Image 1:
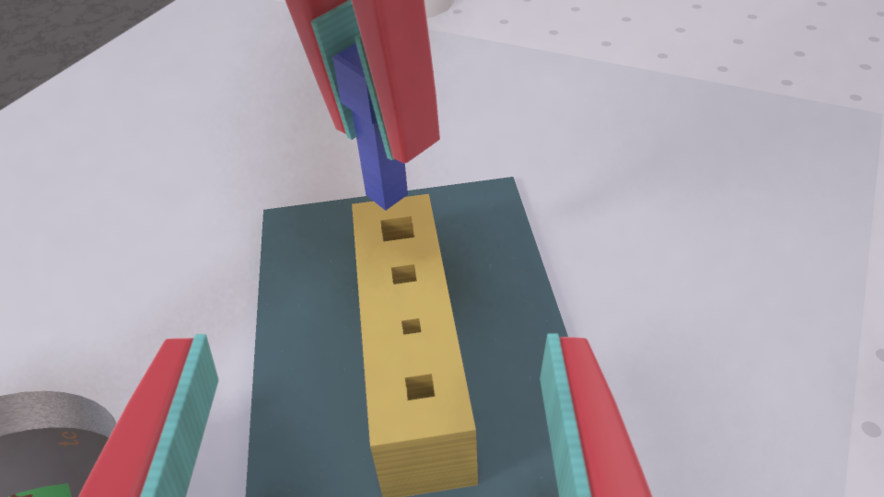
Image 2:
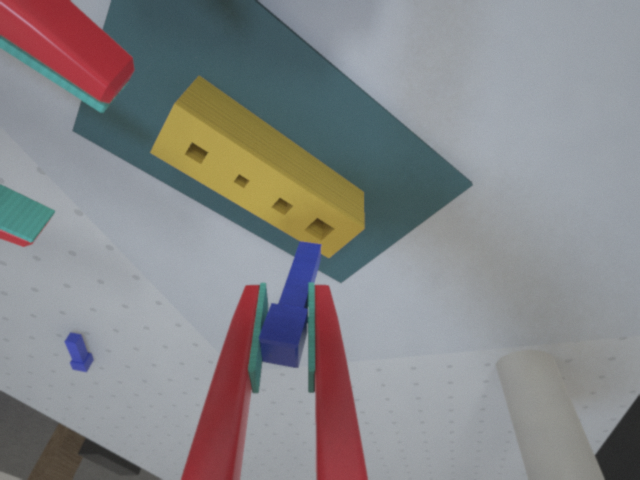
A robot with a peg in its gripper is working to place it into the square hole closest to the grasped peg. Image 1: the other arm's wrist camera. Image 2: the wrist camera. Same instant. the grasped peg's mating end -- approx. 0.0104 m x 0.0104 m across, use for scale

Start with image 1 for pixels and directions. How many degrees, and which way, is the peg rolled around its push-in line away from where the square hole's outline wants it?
36° counterclockwise.

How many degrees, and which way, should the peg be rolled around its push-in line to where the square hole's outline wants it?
36° clockwise.

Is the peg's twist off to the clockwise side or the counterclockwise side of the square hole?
counterclockwise

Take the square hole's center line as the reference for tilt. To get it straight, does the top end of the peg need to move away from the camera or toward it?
Away

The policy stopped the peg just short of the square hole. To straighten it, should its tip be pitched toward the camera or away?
Its tip should be pitched toward the camera.

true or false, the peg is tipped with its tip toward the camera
false

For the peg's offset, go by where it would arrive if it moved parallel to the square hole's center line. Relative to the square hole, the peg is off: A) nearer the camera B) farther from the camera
A

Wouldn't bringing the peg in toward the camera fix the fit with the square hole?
No

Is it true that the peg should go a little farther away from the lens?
Yes

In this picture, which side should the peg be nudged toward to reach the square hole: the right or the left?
It should be nudged toward the right.

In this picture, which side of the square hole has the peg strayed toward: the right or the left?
It has strayed toward the left.

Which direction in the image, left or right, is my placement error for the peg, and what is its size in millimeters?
Left, 2.1 mm
